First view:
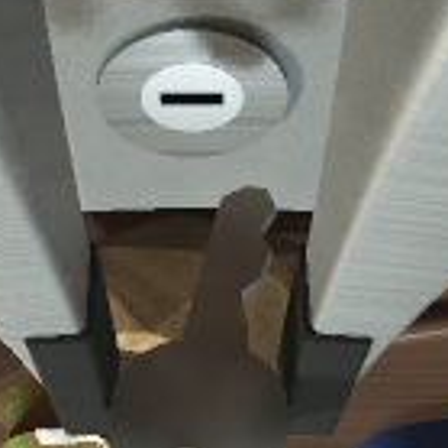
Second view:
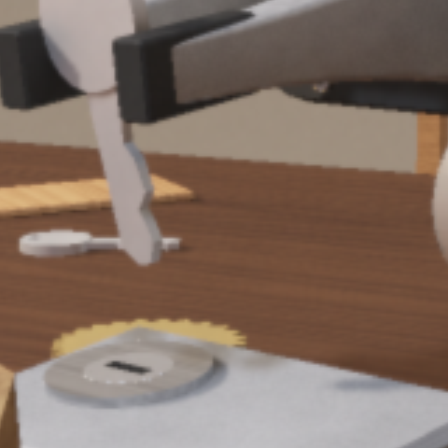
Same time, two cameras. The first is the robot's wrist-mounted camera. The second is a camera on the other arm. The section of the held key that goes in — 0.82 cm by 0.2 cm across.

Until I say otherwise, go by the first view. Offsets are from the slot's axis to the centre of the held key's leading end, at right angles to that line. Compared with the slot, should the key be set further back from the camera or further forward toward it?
Further forward
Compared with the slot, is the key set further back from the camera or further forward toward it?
Further back
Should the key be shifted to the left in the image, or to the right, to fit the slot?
It should be shifted to the left.
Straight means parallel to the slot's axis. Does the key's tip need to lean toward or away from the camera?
It needs to lean toward the camera.
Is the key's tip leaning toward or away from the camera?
It's leaning away from the camera.
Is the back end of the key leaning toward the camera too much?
Yes
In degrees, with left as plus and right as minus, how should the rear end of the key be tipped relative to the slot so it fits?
-12°
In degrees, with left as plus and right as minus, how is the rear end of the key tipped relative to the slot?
+12°
